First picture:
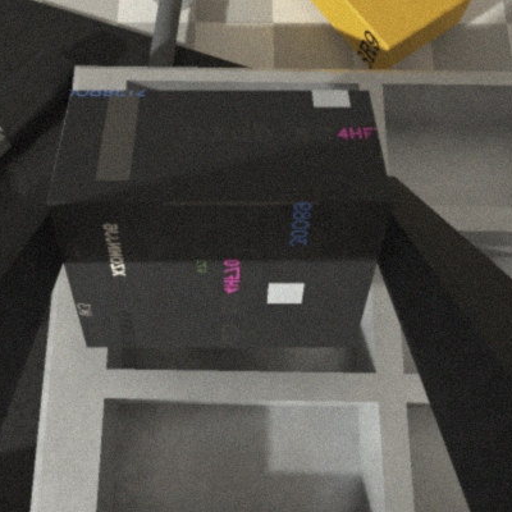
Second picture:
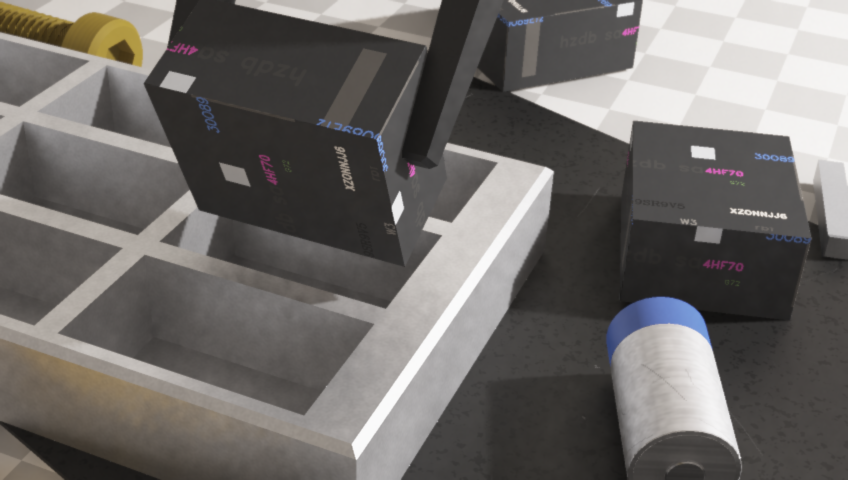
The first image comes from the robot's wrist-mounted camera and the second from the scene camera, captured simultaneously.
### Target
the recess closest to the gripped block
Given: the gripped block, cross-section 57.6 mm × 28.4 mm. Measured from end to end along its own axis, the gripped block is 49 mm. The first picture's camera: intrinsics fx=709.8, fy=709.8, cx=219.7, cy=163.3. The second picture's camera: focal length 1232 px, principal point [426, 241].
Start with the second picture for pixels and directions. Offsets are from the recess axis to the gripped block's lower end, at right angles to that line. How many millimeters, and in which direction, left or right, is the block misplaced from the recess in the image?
5 mm, right
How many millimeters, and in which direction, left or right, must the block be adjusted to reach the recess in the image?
5 mm, left
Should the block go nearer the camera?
No
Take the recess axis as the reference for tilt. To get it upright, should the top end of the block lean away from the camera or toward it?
away
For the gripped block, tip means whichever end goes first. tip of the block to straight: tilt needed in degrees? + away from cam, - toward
-20.0°
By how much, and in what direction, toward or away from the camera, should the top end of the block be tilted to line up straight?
20.0° away from the camera
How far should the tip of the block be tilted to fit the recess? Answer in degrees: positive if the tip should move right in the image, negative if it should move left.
-10.0°
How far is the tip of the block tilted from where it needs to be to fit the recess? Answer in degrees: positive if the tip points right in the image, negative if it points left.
+10.0°
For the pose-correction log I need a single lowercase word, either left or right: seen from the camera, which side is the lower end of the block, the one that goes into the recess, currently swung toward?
right
